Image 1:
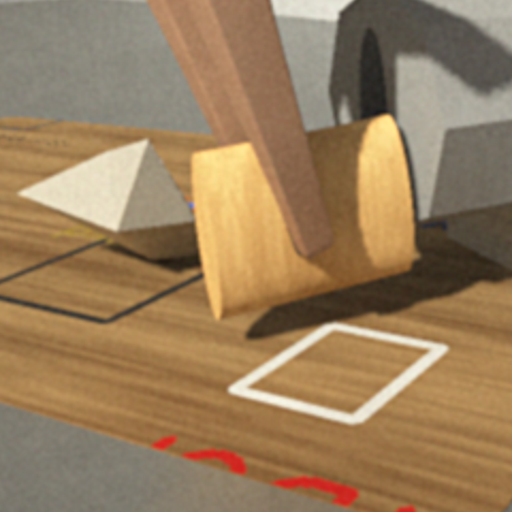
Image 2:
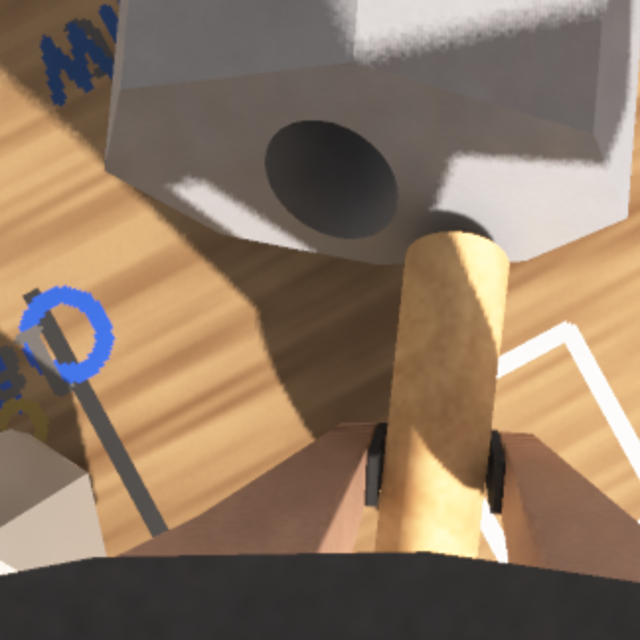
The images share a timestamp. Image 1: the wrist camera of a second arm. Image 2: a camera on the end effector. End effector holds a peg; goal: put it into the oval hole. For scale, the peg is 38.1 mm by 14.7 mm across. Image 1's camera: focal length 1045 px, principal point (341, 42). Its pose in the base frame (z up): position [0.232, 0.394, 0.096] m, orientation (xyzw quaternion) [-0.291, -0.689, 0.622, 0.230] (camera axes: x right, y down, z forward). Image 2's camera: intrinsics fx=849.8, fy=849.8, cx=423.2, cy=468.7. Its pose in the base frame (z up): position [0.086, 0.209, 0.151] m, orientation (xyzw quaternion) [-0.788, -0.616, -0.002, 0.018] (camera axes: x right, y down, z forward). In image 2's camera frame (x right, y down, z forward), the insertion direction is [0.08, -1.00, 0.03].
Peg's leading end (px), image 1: (397, 193)
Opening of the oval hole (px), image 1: (373, 104)
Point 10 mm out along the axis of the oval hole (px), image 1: (336, 108)
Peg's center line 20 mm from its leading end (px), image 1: (320, 211)
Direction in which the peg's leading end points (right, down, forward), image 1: [0.91, -0.15, 0.38]
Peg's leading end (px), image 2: (456, 265)
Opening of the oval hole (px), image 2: (334, 190)
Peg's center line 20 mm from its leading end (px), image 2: (442, 404)
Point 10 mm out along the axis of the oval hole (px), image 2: (327, 272)
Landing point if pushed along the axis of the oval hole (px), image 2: (458, 247)
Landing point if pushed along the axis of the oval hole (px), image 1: (406, 191)
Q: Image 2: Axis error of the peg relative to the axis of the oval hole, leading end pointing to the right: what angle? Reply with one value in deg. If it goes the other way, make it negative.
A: 1
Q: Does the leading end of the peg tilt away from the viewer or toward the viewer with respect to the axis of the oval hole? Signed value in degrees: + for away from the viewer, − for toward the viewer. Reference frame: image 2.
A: -4
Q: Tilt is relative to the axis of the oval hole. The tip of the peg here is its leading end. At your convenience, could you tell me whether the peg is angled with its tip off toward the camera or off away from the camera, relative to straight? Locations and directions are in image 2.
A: Toward
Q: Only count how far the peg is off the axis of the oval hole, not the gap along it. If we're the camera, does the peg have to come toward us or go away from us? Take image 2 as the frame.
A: toward us
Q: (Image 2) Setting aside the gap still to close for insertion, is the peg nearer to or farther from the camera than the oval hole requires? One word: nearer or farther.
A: farther
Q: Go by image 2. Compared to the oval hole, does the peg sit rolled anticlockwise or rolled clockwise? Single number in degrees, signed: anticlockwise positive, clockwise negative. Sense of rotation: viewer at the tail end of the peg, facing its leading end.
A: 2
